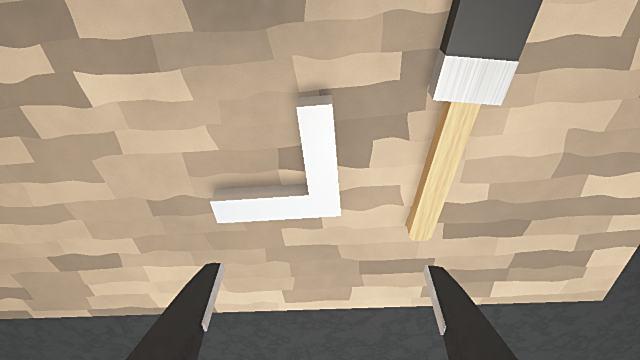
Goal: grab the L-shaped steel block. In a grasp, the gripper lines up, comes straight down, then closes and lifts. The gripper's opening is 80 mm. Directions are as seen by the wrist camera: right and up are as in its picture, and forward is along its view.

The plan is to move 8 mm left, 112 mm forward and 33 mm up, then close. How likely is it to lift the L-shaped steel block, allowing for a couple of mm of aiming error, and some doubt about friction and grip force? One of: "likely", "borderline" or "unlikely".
likely

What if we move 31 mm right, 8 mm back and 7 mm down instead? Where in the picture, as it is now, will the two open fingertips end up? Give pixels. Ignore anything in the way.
(299, 287) and (511, 291)

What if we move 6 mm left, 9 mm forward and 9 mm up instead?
(216, 239) and (404, 242)

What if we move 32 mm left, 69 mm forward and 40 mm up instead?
(202, 170) and (335, 172)

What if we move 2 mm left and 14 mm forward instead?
(229, 257) and (411, 260)

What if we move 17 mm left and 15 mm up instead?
(181, 228) and (381, 230)

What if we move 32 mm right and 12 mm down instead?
(303, 296) and (503, 299)

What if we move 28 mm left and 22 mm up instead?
(155, 211) and (354, 214)
